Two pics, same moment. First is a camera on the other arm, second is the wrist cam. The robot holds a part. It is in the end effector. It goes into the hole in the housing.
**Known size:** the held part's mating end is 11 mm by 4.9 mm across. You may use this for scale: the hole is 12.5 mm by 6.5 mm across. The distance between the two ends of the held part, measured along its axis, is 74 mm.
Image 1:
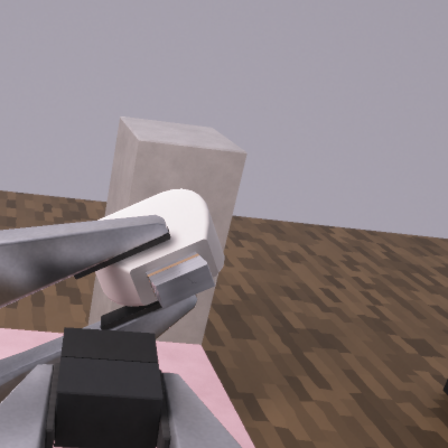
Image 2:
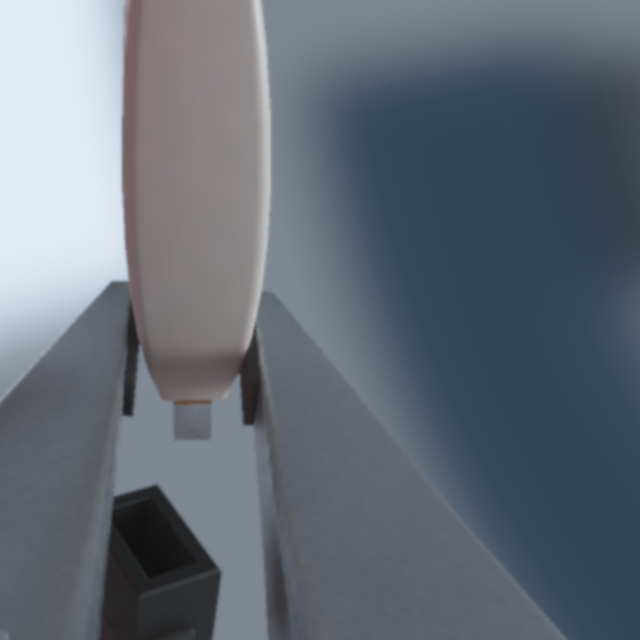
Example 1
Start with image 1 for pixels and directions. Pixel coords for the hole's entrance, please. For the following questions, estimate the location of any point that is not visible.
(107, 355)
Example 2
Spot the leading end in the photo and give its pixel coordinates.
(185, 286)
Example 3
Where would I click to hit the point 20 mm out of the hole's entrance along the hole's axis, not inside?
(107, 311)
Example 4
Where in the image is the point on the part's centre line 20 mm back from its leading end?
(166, 262)
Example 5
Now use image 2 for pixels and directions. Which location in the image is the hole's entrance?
(149, 535)
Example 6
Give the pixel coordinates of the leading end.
(190, 412)
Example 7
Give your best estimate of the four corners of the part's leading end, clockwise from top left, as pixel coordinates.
(172, 386), (205, 385), (209, 439), (175, 440)
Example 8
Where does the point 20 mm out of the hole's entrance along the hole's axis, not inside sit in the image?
(159, 406)
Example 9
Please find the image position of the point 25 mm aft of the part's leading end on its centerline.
(190, 269)
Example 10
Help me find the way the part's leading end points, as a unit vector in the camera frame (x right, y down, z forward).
[0.03, 0.78, 0.62]
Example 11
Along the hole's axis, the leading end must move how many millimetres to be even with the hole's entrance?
5.7 mm
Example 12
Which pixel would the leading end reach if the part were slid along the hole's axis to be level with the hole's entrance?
(187, 444)
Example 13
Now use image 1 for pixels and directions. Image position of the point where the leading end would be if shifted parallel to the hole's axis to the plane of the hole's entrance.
(188, 298)
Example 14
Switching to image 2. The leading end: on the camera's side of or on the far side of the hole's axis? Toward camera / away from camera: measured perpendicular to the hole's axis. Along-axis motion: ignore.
Far side
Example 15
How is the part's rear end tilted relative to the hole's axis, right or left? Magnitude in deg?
4 deg left
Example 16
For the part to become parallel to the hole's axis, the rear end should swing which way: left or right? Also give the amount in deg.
4 deg right
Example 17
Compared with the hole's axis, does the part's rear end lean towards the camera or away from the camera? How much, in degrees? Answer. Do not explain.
9 deg towards
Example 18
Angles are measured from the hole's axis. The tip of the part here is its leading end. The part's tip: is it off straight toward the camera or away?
Away, by 9°.
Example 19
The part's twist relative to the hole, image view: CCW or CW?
CW
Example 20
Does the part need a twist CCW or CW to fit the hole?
It needs a 26° twist CCW.
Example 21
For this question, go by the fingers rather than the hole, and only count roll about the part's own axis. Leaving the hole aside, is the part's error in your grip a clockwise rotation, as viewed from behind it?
No
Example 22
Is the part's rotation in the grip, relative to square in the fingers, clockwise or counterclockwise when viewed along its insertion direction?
Counterclockwise
